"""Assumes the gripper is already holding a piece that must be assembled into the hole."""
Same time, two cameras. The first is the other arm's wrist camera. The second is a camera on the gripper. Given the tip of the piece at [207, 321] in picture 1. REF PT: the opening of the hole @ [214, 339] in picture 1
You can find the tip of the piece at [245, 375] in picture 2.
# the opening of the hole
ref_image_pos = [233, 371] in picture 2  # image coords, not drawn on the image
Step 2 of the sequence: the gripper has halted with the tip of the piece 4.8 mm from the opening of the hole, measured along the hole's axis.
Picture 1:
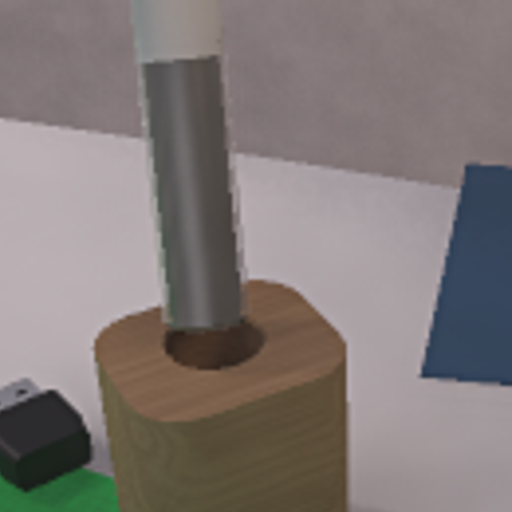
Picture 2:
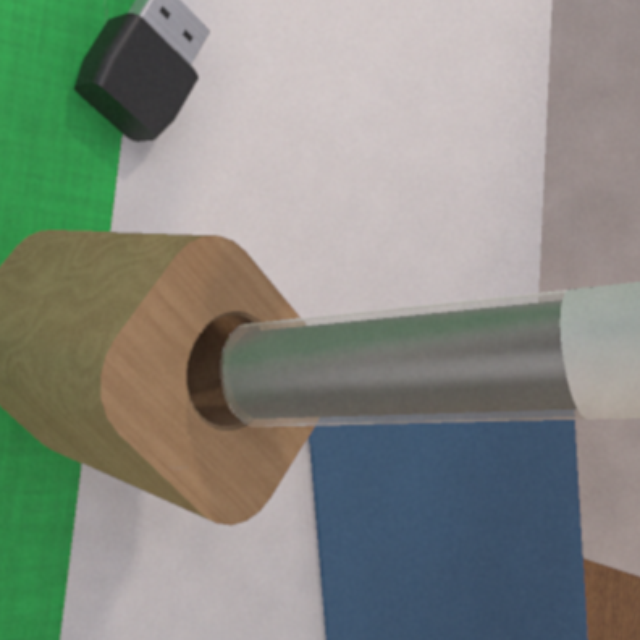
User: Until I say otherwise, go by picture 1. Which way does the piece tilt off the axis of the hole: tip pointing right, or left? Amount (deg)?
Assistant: 1° right
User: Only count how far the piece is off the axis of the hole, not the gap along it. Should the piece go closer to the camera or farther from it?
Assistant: Farther
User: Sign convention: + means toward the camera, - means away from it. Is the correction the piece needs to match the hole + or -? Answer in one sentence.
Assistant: The correction is -.
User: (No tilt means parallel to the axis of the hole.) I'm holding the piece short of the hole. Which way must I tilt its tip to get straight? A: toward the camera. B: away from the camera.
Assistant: B
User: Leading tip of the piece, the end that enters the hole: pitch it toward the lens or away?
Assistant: Away
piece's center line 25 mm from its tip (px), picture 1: [192, 182]
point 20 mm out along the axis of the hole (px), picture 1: [206, 243]
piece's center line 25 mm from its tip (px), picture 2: [405, 365]
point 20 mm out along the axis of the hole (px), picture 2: [327, 392]
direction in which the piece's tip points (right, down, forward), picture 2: [-0.77, 0.15, 0.62]
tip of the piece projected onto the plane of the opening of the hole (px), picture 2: [225, 370]
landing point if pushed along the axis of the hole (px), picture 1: [209, 344]
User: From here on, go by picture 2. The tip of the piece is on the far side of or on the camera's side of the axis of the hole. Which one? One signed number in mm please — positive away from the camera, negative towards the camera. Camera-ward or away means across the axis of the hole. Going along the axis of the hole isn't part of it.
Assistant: -1.7
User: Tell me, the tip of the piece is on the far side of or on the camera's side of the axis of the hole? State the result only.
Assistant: camera's side
